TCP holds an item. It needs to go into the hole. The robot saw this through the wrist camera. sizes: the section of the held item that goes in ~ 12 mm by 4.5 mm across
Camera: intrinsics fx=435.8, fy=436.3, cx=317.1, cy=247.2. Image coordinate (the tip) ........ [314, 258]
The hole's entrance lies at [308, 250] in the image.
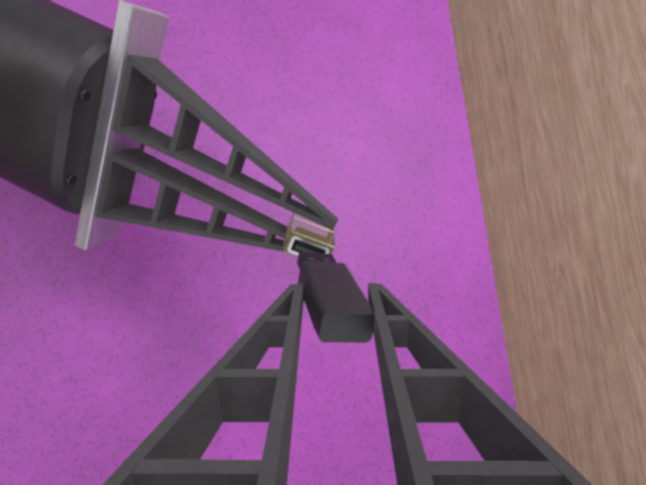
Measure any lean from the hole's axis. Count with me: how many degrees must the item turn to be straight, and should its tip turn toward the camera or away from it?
2 degrees, toward the camera.
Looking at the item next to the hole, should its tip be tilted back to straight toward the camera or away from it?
Its tip should be tilted back toward the camera.
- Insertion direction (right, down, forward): [0.02, -0.42, 0.91]
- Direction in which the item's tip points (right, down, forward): [-0.20, -0.39, 0.90]
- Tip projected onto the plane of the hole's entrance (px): [314, 249]
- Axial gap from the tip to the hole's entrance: 7.4 mm
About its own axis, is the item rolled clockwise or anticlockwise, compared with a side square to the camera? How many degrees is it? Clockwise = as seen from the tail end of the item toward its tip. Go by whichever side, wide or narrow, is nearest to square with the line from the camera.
Clockwise, 32°
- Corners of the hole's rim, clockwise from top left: [294, 238], [326, 250], [321, 261], [290, 249]
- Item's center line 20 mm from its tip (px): [327, 285]
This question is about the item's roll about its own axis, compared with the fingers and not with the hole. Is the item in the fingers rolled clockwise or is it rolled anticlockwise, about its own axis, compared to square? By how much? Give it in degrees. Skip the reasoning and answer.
Clockwise, 10°
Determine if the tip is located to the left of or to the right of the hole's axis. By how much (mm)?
Right, 2.3 mm
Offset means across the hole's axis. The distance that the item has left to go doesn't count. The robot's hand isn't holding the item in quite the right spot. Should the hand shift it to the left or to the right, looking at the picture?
It should shift it to the left.
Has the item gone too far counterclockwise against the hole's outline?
Yes
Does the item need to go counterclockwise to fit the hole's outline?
No
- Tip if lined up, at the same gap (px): [307, 259]
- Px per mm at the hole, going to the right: 2.8
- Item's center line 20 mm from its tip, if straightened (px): [313, 287]
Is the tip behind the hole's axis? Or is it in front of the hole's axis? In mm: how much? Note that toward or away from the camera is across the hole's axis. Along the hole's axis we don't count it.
In front, 0.4 mm
